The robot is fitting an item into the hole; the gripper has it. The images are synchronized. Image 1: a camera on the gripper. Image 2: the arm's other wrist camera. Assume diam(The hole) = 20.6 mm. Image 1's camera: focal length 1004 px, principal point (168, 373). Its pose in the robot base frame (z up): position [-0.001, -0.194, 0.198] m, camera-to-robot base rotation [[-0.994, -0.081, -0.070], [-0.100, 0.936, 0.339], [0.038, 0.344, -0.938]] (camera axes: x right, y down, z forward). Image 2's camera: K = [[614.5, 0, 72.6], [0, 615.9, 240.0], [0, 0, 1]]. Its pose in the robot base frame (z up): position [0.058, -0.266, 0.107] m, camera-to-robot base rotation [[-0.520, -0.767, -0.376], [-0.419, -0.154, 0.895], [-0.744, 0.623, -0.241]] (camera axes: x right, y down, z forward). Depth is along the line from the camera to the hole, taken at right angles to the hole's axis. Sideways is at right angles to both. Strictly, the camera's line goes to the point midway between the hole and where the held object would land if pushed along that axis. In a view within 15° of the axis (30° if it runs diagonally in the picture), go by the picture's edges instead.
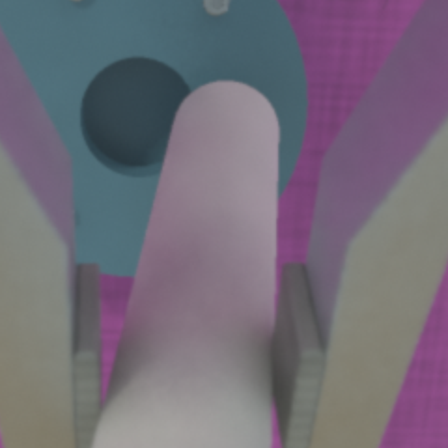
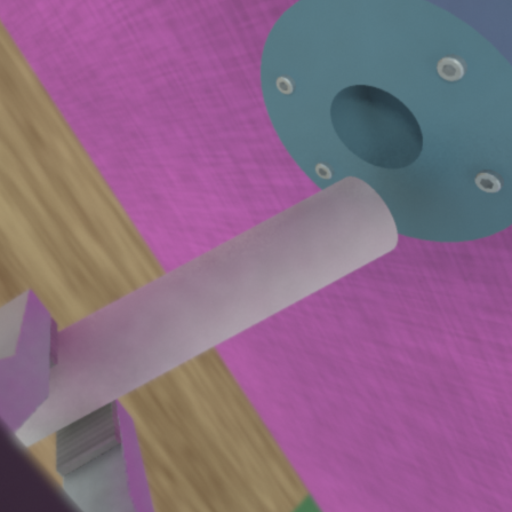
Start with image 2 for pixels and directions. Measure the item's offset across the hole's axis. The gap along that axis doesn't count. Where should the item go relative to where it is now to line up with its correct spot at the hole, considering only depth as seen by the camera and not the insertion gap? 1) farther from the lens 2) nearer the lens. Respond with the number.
2
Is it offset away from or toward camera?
Away
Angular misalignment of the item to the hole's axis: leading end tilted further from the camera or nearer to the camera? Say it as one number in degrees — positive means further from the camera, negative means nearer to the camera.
-9
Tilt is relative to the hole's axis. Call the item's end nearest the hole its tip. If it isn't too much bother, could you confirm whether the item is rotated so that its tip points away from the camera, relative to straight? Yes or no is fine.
No
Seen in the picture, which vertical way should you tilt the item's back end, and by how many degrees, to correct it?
Down, 15°
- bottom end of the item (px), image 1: (225, 132)
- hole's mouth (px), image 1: (138, 118)
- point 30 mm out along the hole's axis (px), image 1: (140, 139)
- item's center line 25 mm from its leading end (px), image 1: (216, 198)
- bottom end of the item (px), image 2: (367, 213)
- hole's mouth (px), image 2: (374, 128)
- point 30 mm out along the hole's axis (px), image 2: (276, 218)
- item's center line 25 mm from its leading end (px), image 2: (263, 270)
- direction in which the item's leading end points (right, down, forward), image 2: [0.88, -0.47, 0.02]
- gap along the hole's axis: 10.1 mm
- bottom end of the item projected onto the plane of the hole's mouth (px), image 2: (397, 184)
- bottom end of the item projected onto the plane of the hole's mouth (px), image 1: (220, 126)
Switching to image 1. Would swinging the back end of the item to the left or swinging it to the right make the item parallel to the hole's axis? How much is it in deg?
8° right
